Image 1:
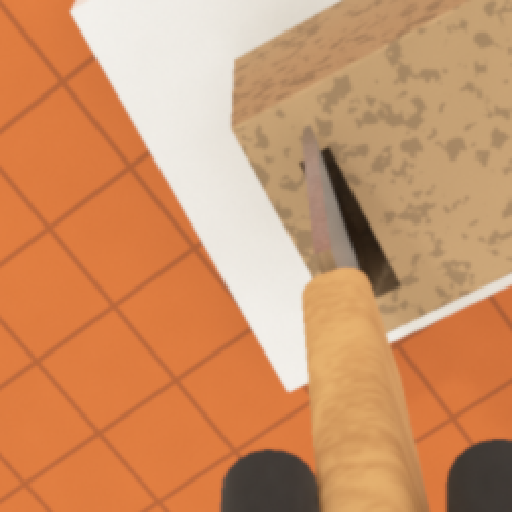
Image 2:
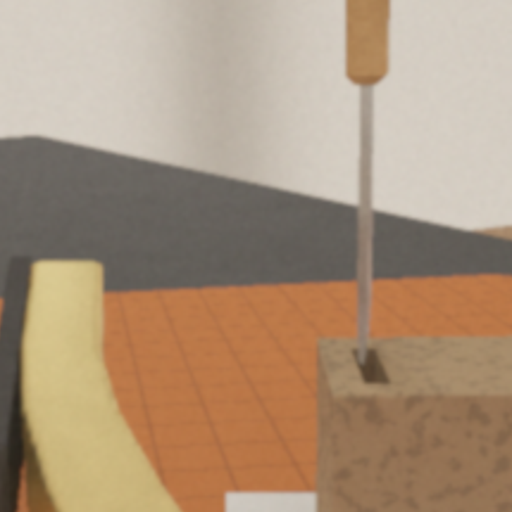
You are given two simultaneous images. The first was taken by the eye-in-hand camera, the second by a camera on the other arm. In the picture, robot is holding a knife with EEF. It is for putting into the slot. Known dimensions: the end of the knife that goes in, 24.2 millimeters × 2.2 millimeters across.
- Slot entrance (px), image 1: [350, 225]
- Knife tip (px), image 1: [329, 193]
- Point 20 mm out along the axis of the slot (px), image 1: [358, 266]
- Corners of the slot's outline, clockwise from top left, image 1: [298, 162], [329, 146], [401, 285], [371, 300]
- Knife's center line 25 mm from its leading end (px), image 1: [336, 242]
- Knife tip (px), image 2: [363, 349]
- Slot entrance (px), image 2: [369, 365]
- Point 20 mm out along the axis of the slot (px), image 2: [371, 279]
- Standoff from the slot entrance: 2 mm
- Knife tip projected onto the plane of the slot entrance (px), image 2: [363, 356]
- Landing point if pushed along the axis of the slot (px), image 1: [328, 190]

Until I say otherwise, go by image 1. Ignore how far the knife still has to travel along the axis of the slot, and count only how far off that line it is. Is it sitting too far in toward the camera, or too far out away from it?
Too far in toward the camera

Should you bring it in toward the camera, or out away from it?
Out away from it

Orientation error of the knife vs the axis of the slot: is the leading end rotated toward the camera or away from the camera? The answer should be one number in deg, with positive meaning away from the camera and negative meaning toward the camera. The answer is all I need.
0

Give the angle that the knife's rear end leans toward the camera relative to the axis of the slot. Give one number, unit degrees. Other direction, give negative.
0

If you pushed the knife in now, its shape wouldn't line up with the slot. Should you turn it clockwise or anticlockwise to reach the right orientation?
Turn it anticlockwise.

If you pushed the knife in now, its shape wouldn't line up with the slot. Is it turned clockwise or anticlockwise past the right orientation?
It's turned clockwise past it.

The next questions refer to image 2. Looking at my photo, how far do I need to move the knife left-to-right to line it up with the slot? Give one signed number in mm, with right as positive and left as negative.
+1 mm

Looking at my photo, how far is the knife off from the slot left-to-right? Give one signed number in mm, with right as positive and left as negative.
-1 mm

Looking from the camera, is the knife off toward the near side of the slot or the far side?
Far side

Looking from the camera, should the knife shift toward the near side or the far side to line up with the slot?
Near side
